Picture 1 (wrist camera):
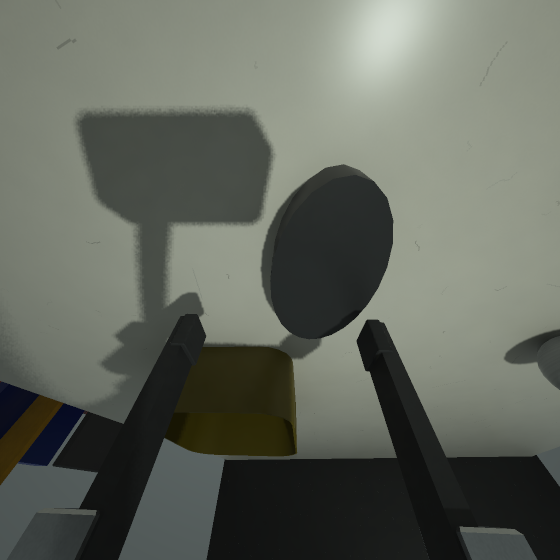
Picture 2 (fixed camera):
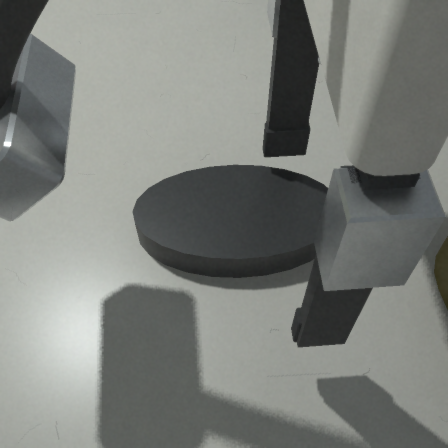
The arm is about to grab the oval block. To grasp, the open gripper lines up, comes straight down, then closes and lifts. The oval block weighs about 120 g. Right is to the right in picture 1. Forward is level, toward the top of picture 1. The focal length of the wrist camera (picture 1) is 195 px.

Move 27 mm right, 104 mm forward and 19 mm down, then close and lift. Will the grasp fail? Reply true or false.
true

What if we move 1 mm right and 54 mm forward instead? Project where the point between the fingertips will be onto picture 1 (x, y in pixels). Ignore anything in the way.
[282, 261]

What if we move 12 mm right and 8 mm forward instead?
[300, 321]
